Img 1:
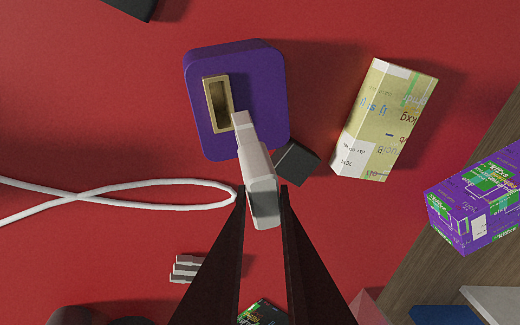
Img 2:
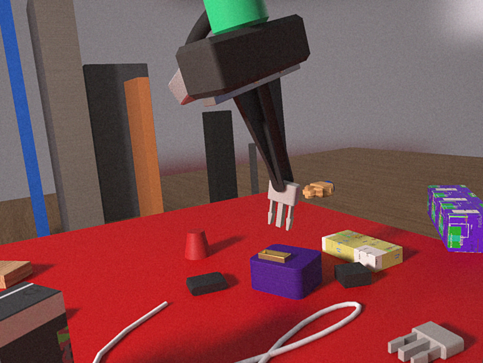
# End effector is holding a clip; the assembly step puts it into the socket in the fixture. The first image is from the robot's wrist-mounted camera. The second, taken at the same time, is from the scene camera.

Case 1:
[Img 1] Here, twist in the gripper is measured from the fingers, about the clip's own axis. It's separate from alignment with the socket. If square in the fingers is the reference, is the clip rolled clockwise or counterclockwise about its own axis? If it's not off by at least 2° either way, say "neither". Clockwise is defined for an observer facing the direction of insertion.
counterclockwise
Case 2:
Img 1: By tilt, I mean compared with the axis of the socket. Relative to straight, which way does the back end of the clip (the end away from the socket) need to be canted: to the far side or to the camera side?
Camera side
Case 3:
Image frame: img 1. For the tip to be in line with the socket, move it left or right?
left
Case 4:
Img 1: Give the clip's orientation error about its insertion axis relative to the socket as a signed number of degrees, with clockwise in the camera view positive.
-2°
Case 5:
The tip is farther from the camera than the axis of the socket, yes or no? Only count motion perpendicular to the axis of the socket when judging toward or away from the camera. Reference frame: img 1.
yes
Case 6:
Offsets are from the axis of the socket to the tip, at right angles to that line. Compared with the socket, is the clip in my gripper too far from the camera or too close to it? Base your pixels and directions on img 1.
It's too far from the camera.
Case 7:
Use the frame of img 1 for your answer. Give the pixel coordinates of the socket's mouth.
[221, 105]
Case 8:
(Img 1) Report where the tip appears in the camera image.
[243, 132]
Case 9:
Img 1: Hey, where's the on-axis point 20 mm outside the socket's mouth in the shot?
[227, 121]
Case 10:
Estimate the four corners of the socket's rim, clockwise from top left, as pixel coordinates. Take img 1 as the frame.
[208, 83], [224, 80], [233, 126], [217, 129]
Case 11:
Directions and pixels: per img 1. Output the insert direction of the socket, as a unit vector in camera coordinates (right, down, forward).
[-0.24, -0.49, 0.84]
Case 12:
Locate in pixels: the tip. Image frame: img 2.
[279, 225]
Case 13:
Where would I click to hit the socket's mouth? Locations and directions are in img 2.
[274, 253]
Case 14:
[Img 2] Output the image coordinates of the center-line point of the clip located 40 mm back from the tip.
[284, 185]
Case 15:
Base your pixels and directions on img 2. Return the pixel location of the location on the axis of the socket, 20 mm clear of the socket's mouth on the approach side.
[273, 232]
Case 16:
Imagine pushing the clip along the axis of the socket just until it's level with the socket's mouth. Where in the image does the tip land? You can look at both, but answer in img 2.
[281, 251]
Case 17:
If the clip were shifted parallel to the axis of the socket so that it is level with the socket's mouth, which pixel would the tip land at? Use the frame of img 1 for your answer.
[233, 111]
